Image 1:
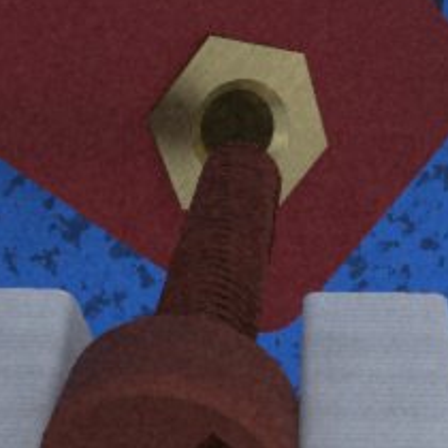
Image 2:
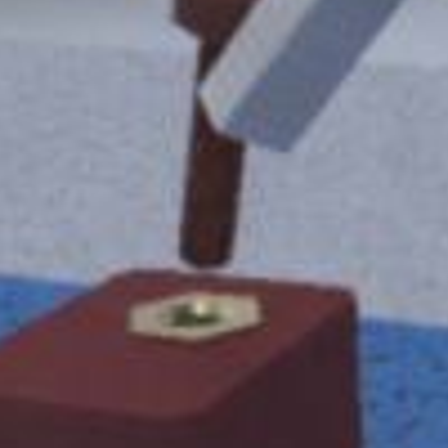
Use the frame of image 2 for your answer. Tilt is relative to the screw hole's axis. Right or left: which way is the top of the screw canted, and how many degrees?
Right, 7 degrees
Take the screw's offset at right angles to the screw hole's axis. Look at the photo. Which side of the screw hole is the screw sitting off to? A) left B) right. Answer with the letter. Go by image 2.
B
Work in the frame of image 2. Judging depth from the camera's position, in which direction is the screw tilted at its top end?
Toward the camera's position
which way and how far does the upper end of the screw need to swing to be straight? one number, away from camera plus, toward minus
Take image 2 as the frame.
+24°
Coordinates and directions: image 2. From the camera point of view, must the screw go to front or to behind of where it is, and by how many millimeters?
To behind, 3.0 mm
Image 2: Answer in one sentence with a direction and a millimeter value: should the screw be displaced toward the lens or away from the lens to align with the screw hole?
It should be displaced 3.0 mm away from the lens.
